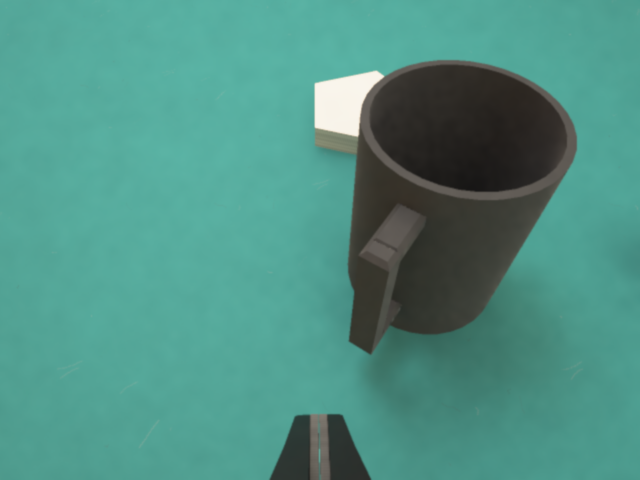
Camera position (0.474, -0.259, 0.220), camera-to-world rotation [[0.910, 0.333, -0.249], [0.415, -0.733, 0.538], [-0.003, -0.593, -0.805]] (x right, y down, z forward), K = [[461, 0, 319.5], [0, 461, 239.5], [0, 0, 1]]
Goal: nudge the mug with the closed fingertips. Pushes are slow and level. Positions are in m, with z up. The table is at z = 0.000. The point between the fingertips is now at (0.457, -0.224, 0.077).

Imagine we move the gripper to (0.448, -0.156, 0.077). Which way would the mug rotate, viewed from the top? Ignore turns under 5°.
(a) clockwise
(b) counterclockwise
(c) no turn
a

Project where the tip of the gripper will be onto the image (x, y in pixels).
(369, 241)

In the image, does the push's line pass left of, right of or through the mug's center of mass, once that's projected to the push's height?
Left of it

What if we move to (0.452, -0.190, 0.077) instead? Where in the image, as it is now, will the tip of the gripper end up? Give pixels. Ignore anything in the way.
(346, 317)
